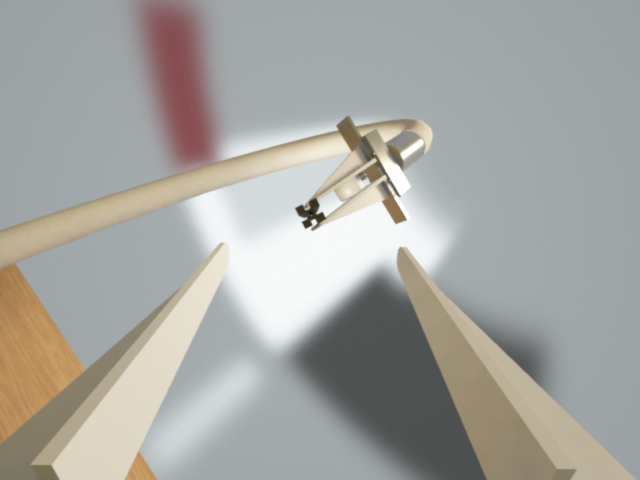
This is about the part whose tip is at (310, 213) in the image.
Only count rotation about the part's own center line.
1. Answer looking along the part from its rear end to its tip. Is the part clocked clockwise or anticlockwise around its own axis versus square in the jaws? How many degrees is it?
7.3° anticlockwise
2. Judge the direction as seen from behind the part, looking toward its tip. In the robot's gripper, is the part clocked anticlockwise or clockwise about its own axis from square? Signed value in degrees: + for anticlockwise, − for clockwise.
7.3
